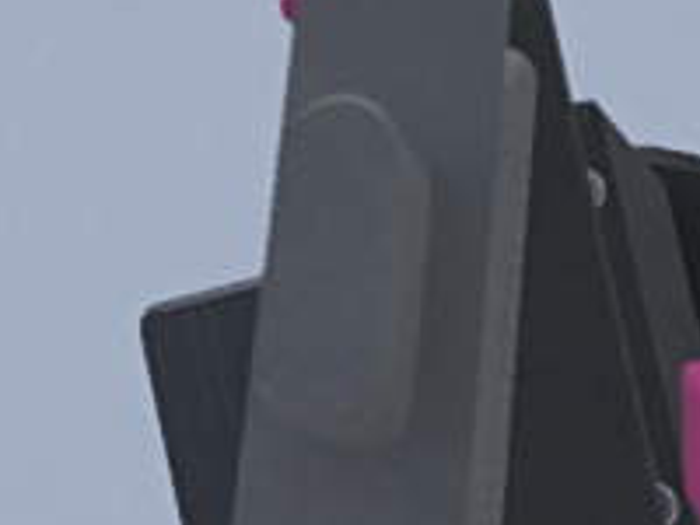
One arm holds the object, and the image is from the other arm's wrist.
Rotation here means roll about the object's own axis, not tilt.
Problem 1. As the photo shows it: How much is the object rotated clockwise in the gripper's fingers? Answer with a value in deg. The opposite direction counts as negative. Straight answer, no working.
16

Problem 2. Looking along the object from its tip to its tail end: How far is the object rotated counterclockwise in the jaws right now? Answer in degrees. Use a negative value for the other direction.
-16

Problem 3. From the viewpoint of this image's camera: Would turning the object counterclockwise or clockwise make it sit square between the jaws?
Counterclockwise

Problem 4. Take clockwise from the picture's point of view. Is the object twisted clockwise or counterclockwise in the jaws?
Clockwise
